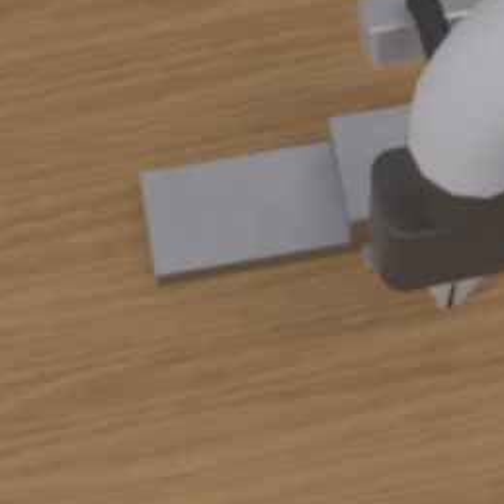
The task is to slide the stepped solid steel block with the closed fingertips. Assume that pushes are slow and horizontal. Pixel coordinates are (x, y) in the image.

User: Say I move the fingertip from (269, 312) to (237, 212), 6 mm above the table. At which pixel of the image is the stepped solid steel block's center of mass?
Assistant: (322, 194)

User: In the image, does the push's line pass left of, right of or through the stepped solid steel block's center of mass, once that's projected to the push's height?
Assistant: Left of it

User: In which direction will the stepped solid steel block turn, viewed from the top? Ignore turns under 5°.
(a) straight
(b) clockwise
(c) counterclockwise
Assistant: b
